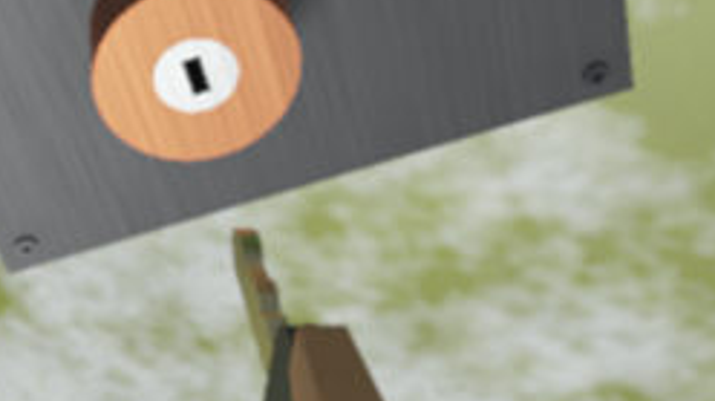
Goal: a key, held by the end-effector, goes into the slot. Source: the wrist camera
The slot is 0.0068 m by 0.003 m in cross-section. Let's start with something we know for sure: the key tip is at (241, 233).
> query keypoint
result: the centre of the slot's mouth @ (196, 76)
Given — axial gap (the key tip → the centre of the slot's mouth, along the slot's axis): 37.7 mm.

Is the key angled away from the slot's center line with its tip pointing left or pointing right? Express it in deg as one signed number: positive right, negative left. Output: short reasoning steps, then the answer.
Tip at (241, 233)
20 mm back along its center line: (275, 344)
If it were straight, that would be at (262, 343)
The difference has a component of 13.2 px right
At about 8.72 px/mm, that's 13.2 / 8.72 = 1.5 mm
Its tail end leans asin(1.5 / 20) = 4° that way, so its tip points left
Answer: -4

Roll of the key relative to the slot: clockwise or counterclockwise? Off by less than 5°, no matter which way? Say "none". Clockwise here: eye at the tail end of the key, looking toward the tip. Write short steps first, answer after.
Across its tip, its midline runs from (231, 234) to (251, 233)
Matched to the slot, that would run from (232, 236) to (250, 230)
So it's rolled about 22° clockwise
Answer: Clockwise

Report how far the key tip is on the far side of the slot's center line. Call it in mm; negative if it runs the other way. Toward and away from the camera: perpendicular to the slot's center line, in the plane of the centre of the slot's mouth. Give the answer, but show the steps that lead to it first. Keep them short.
Tip at (241, 233), slot at (196, 76)
Gap along the axis ≈ 37.7 mm
Pushed straight in, it lands at (210, 69)
Its miss has a component of 3.1 px toward the camera
Scale that way ≈ 5.72 px/mm
Offset = 3.1 / 5.72 = 0.5 mm
Answer: -0.5

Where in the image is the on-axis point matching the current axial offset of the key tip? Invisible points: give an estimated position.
(225, 240)
